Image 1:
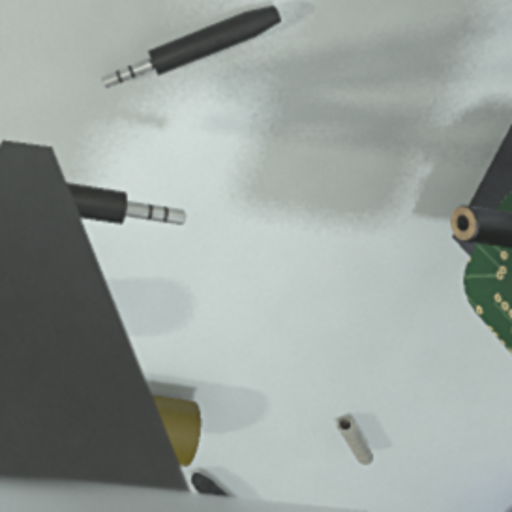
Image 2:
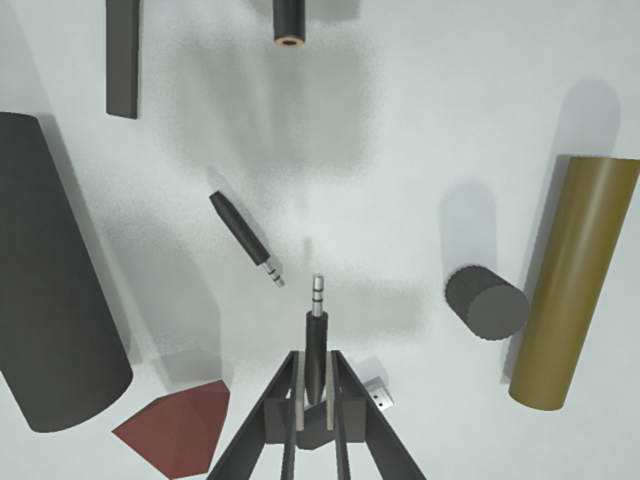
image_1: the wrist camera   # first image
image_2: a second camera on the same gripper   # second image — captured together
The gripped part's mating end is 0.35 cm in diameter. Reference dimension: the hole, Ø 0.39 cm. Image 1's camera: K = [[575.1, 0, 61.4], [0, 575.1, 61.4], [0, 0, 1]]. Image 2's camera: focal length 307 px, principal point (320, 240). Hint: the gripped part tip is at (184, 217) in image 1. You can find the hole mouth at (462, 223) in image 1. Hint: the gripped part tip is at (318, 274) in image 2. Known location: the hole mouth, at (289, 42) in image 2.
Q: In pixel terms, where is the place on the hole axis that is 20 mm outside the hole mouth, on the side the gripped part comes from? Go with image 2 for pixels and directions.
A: (290, 125)
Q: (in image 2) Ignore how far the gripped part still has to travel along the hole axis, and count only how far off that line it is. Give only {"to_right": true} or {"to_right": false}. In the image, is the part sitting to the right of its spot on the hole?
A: {"to_right": true}
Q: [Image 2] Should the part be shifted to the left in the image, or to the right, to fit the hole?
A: It should be shifted to the left.
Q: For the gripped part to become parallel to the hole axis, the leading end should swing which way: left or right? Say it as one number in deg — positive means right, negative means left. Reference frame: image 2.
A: -1
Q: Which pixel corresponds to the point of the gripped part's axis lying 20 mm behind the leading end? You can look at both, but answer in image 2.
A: (316, 331)
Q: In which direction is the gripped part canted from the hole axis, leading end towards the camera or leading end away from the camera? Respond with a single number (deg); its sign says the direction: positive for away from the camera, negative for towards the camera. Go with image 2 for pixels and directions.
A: 0
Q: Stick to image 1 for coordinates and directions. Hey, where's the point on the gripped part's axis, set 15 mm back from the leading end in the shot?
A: (118, 207)
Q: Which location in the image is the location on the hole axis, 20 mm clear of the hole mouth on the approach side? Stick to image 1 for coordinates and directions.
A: (379, 211)
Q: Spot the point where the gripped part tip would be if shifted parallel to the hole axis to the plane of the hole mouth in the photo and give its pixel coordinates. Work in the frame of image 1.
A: (451, 254)
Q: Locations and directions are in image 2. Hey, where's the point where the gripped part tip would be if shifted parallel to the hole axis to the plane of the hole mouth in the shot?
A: (320, 41)
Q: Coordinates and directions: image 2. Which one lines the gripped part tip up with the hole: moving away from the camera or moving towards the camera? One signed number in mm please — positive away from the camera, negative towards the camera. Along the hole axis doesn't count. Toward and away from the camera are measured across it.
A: 1.4
